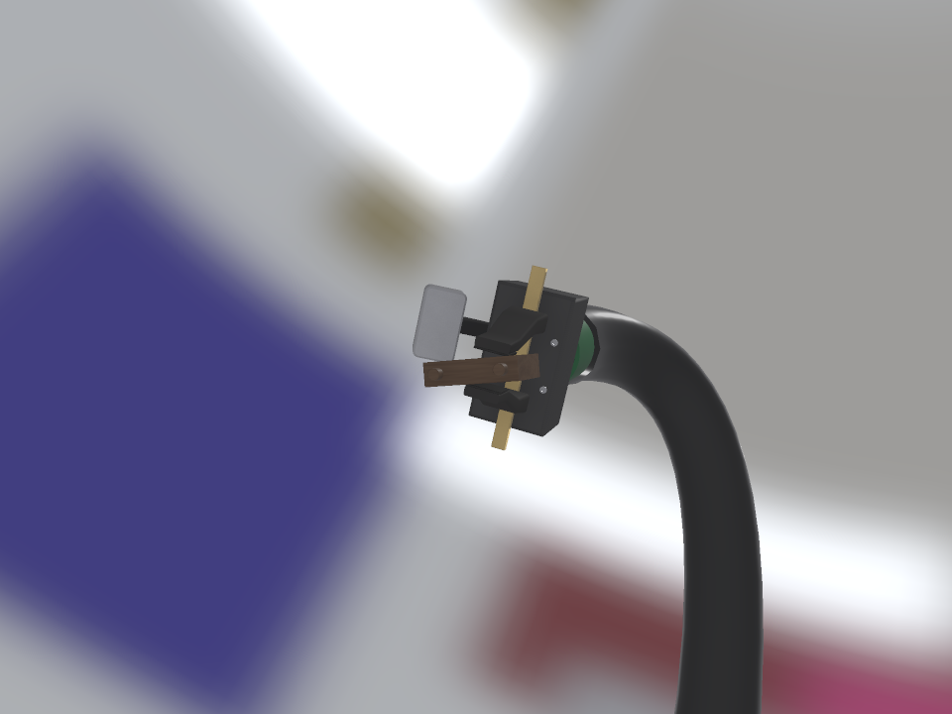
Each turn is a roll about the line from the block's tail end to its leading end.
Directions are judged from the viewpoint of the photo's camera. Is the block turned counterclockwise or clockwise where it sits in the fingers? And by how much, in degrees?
18.9 degrees counterclockwise
